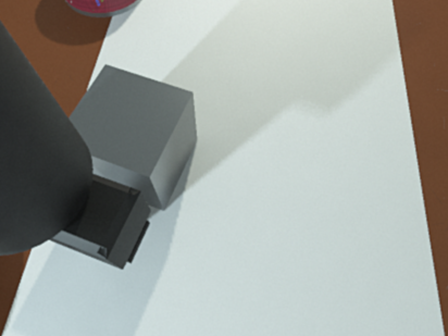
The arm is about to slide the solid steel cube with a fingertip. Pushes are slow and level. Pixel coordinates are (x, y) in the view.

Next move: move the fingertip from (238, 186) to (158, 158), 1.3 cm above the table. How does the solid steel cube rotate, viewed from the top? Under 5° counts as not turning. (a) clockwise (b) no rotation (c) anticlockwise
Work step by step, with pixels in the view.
In the view, it goes mostly left.
The center of mass is at (136, 140). Projected to the push's height, it's at (141, 152).
The push's line passes through the center of mass.
Pushing left, through the center of mass, slides it with almost no turn.
Answer: b
